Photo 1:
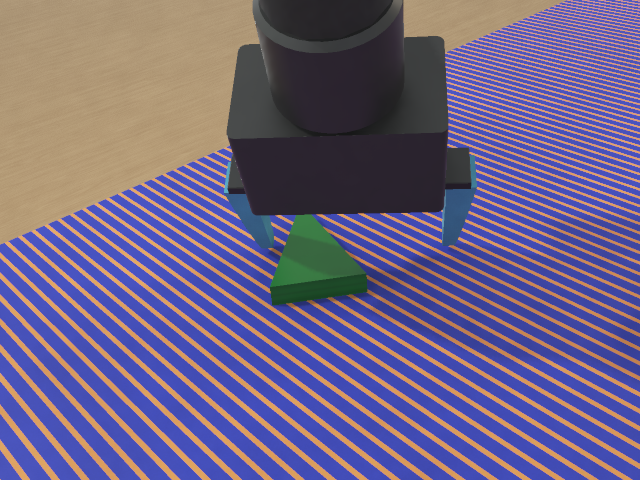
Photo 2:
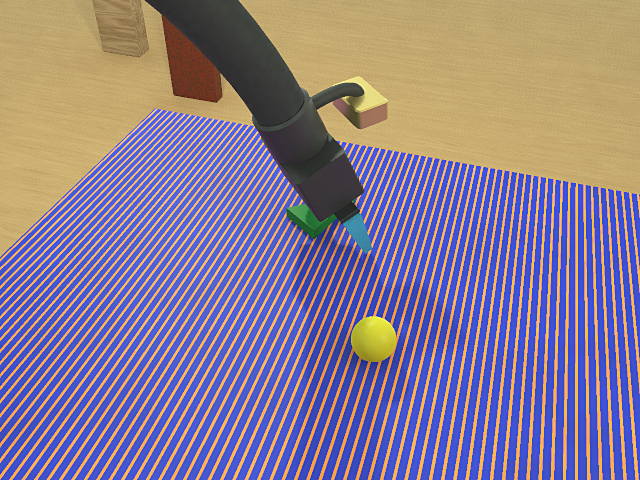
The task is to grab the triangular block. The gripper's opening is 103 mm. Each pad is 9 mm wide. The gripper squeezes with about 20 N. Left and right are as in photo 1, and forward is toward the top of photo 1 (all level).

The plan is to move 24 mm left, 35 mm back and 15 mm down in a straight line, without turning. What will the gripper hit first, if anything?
The table
